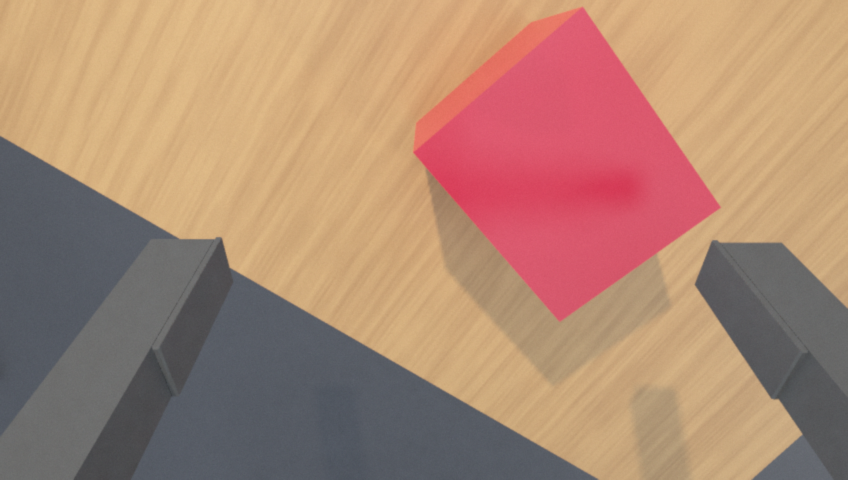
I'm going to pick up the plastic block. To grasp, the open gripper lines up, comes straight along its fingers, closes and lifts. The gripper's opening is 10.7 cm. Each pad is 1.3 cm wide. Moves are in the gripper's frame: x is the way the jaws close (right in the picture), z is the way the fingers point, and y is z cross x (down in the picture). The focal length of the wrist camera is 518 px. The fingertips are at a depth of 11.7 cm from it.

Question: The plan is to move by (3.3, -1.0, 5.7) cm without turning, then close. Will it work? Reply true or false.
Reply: true
